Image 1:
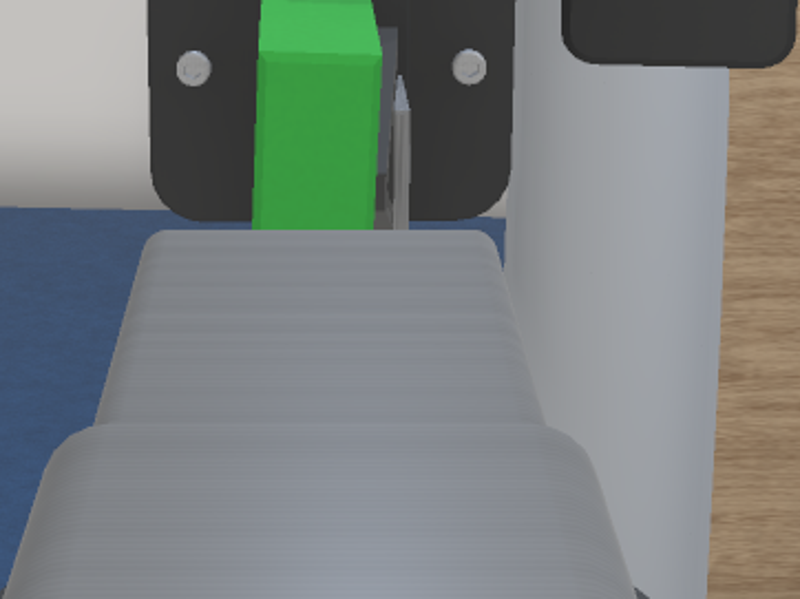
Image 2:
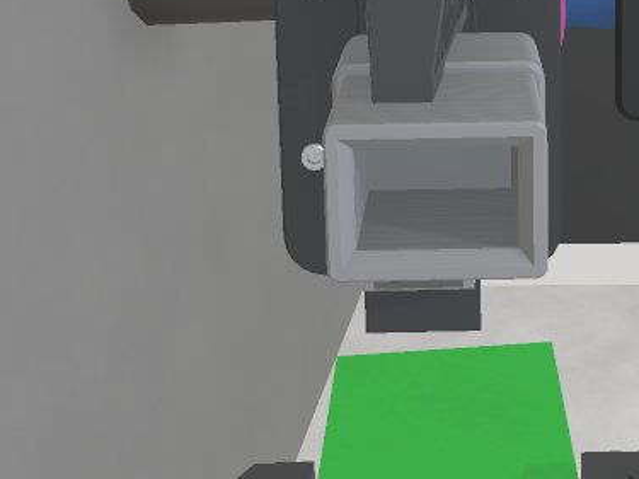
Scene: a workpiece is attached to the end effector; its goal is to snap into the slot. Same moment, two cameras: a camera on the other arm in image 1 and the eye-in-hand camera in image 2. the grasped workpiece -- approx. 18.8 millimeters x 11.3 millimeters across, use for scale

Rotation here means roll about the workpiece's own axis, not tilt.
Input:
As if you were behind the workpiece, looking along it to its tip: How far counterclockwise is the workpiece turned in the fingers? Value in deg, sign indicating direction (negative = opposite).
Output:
2
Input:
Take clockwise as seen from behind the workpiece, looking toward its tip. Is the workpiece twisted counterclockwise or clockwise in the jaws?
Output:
counterclockwise
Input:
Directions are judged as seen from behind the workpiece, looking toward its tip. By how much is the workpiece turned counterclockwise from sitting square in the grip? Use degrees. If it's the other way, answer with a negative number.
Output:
2
